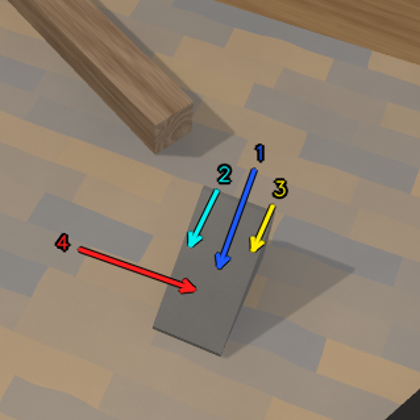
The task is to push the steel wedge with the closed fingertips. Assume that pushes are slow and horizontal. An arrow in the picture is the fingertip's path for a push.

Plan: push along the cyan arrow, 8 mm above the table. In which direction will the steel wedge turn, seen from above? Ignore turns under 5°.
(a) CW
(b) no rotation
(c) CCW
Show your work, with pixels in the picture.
The push goes from (216, 190) to (190, 244).
In the picture, it goes mostly down.
The center of mass is at (217, 264). Projected to the push's height, it's at (217, 269).
The push's line passes left of the center of mass.
Pushing down, left of the center of mass, turns it counterclockwise.
Answer: c
